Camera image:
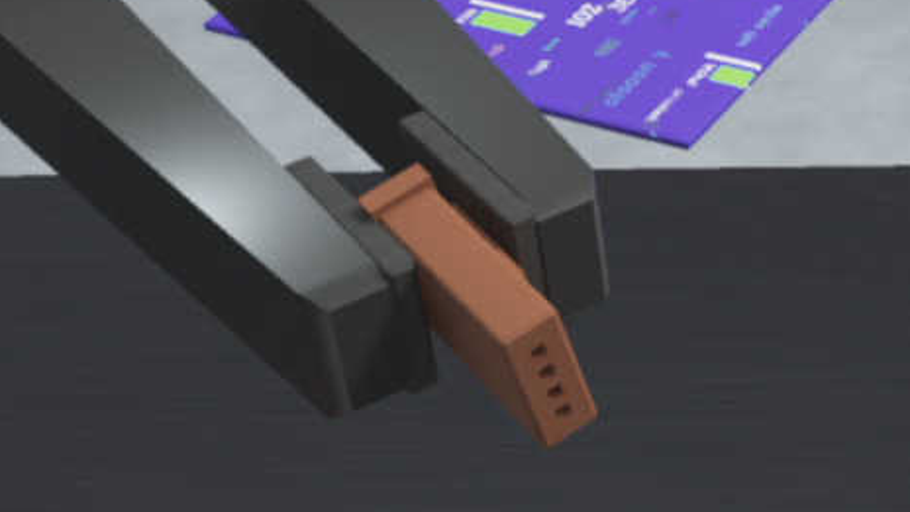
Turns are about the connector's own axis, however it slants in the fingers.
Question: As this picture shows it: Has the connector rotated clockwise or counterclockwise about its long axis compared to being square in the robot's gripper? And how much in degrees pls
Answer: counterclockwise, 11°
